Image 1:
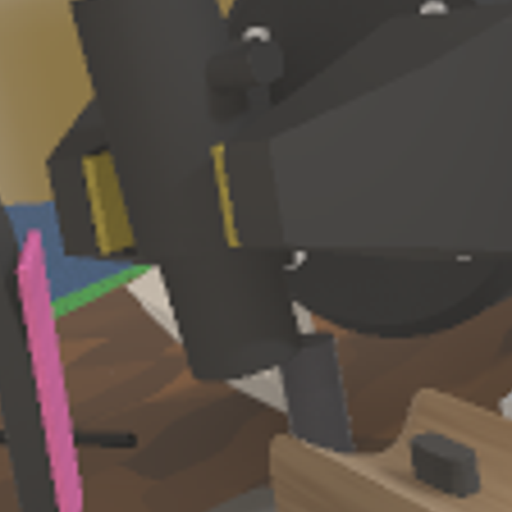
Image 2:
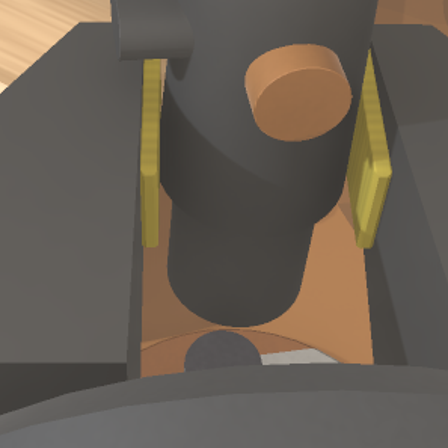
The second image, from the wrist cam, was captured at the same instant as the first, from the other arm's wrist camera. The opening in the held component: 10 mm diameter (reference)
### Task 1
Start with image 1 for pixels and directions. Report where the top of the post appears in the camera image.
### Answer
[304, 340]
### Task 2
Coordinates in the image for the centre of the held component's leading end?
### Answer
[247, 360]
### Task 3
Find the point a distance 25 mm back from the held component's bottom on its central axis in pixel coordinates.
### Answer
[200, 196]
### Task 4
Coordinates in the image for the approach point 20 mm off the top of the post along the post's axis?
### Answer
[280, 212]
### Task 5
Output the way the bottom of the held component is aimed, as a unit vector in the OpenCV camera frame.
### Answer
[0.25, 0.90, 0.35]
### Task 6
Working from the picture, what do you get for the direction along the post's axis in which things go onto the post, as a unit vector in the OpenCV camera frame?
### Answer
[0.17, 0.93, 0.32]
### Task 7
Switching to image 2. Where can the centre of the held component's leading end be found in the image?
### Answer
[234, 271]
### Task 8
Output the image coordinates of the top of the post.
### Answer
[223, 365]
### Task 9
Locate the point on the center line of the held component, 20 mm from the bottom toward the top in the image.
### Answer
[250, 160]
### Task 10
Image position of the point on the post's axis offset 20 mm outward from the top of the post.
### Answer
[230, 268]
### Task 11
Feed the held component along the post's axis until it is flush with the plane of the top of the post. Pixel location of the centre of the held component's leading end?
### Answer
[233, 275]
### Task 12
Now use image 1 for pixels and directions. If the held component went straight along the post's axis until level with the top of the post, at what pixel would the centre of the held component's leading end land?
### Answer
[249, 365]
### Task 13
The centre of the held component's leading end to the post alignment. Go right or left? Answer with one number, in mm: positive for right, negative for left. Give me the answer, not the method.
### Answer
8.9
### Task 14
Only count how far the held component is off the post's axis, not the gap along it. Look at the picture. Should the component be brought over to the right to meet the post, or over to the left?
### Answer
right
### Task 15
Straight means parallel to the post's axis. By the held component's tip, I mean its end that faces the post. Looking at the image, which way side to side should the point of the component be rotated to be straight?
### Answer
Left
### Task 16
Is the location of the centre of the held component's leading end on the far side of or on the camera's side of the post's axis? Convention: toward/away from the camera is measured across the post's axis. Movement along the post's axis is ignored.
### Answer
Camera's side
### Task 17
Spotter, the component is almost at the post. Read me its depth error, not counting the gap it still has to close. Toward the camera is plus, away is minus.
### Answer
+8.9 mm
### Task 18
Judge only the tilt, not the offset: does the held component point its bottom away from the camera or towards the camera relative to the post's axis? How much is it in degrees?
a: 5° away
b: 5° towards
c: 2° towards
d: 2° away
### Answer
d
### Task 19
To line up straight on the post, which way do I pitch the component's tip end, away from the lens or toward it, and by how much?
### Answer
Toward the lens, 2°
